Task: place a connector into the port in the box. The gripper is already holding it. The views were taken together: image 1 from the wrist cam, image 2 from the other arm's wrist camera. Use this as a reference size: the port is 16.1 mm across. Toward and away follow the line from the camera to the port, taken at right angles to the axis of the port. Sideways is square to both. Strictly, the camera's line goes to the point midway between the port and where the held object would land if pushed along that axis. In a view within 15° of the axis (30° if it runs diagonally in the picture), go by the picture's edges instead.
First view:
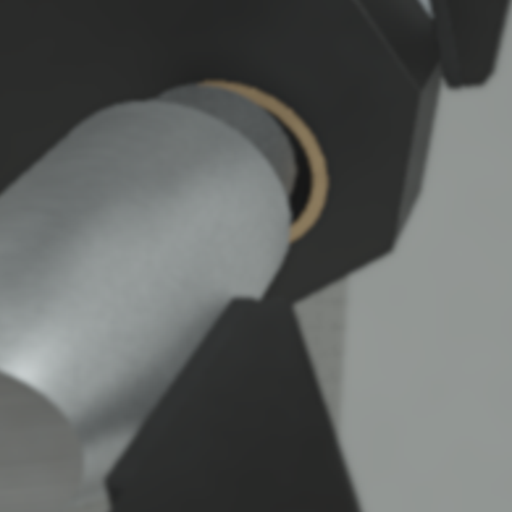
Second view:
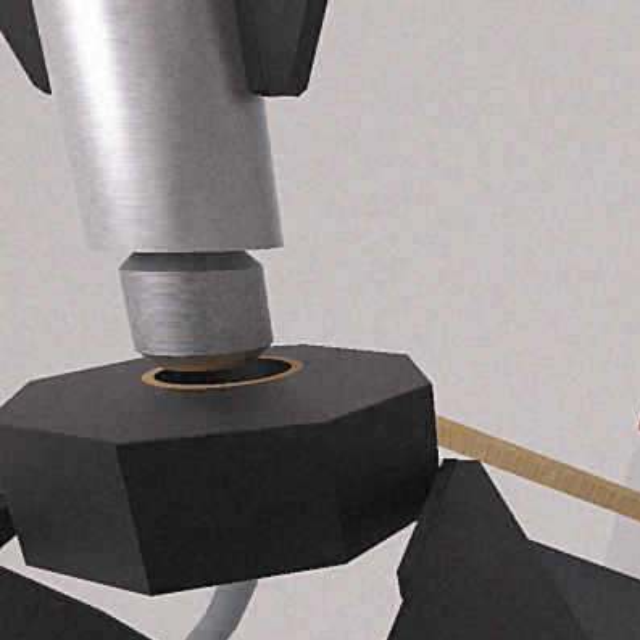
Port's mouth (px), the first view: [233, 169]
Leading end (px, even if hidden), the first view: [223, 149]
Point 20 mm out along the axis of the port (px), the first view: [163, 255]
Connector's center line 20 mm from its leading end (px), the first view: [150, 237]
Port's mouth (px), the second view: [225, 370]
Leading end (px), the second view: [209, 362]
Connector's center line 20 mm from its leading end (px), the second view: [180, 193]
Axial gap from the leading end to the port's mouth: 2 mm
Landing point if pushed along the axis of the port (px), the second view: [212, 375]
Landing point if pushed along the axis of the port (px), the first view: [228, 143]

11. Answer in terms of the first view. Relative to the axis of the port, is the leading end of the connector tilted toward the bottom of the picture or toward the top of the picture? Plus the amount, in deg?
1° up

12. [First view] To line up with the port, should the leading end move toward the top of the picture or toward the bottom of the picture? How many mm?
3 mm down
